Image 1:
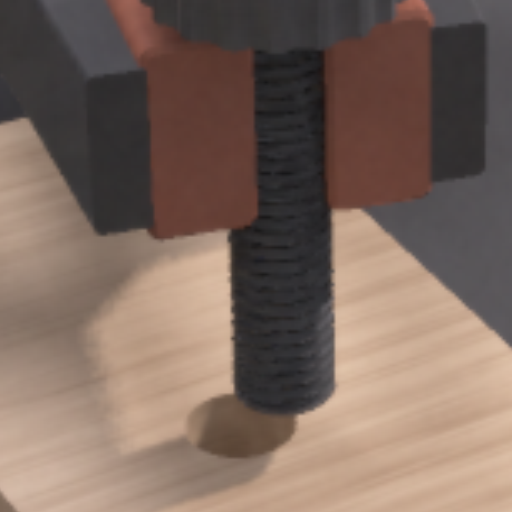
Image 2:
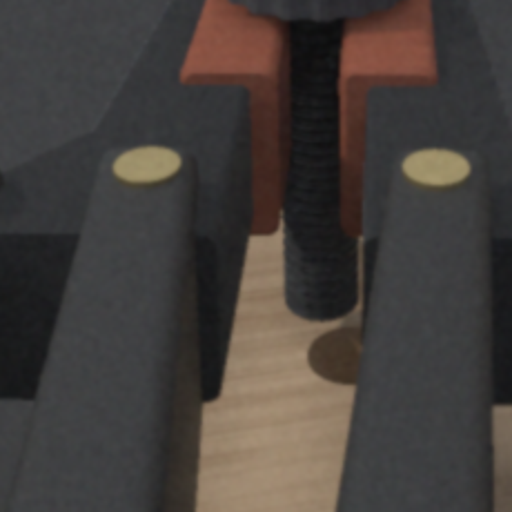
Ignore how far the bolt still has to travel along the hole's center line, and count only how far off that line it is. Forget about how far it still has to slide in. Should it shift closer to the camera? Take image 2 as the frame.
Yes
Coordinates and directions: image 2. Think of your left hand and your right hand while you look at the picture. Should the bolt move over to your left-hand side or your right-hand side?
It should move over to the right-hand side.
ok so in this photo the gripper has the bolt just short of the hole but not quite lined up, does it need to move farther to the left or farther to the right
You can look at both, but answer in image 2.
farther to the right
